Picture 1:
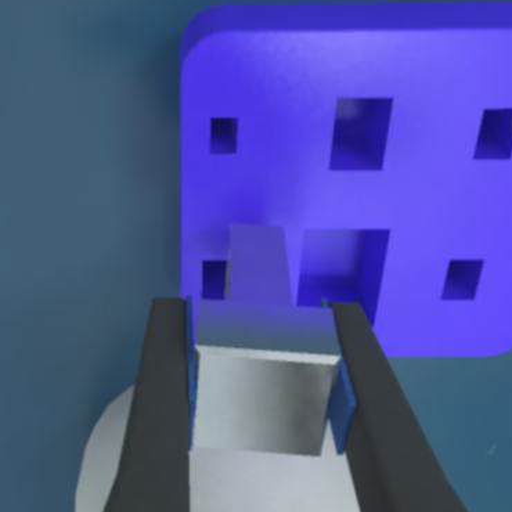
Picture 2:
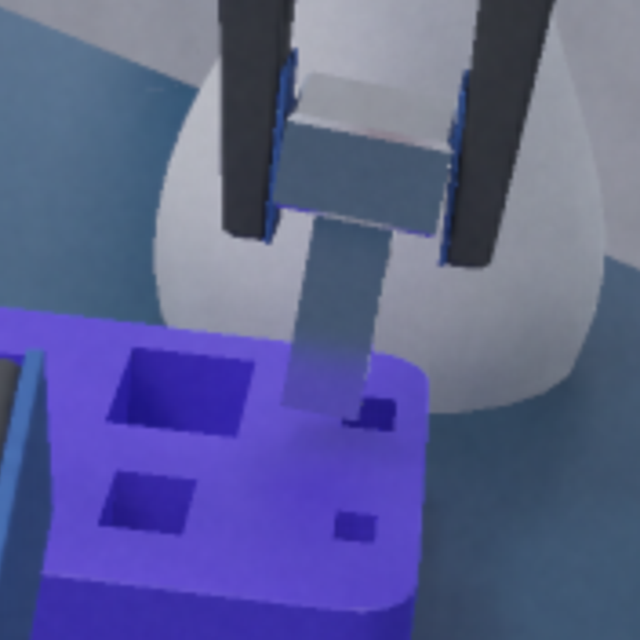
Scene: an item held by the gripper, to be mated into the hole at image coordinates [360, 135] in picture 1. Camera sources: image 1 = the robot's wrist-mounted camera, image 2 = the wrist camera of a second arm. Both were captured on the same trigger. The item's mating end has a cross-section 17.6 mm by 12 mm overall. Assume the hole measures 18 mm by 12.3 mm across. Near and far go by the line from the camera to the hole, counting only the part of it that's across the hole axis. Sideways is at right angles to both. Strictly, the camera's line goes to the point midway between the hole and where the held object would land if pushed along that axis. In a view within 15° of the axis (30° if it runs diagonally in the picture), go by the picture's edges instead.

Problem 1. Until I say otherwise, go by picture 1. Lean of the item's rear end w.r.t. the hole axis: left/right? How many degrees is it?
left, 4°
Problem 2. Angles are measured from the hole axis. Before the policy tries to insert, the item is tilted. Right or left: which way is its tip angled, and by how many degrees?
Right, 4 degrees
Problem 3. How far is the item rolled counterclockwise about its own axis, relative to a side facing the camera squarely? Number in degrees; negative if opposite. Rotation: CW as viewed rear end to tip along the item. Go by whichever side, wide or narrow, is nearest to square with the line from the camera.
-7
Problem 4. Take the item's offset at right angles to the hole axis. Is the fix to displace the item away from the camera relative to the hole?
No
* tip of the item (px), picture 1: (253, 256)
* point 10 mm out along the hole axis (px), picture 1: (370, 155)
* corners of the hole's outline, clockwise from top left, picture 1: (336, 97), (393, 97), (382, 170), (328, 170)
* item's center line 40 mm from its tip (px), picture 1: (259, 379)
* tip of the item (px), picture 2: (324, 390)
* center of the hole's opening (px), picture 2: (148, 502)
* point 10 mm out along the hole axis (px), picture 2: (153, 439)
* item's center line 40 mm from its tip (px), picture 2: (369, 150)
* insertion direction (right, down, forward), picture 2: [-0.11, 0.95, 0.28]
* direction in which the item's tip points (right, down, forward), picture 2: [-0.17, 0.94, 0.28]
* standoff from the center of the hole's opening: 8.8 mm
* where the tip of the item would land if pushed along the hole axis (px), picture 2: (319, 442)
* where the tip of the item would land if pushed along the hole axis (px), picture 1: (250, 236)
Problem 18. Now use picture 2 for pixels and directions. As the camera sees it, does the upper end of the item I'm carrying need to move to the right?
No
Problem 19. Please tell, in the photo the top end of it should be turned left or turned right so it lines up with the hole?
left
